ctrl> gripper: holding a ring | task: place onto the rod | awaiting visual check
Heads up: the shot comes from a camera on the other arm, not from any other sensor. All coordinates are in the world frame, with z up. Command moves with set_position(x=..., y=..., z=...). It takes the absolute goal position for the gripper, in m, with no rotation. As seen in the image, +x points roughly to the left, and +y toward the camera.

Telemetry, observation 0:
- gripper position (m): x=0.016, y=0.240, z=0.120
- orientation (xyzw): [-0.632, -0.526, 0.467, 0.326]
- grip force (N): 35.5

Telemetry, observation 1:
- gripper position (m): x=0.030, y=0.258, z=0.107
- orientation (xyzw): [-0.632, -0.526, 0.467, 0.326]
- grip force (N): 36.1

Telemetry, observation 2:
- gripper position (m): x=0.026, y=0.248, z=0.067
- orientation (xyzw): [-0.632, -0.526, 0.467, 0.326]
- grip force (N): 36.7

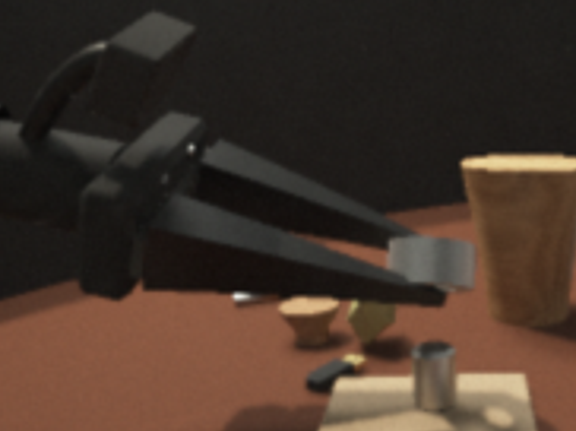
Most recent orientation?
[-0.632, -0.526, 0.467, 0.326]
